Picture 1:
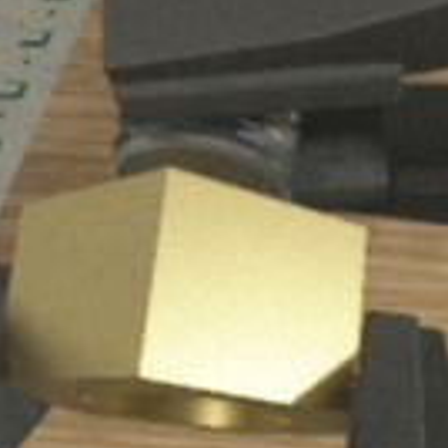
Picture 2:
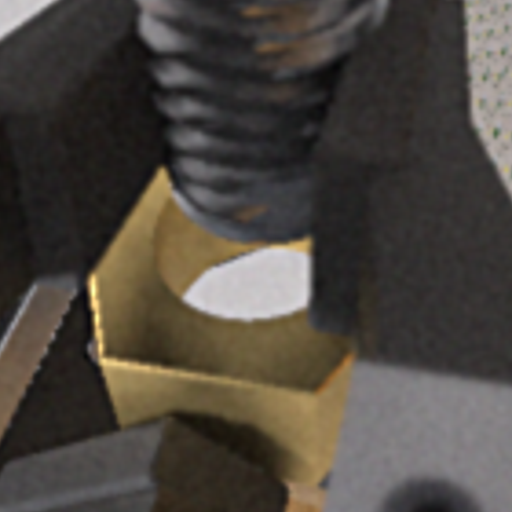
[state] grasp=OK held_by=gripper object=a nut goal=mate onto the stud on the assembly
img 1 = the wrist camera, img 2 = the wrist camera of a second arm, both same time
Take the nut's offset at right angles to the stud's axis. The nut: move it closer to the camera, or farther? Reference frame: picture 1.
Farther
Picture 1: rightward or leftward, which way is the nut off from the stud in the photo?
rightward
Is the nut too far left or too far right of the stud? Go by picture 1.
right
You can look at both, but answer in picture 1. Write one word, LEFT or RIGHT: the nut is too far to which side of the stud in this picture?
RIGHT
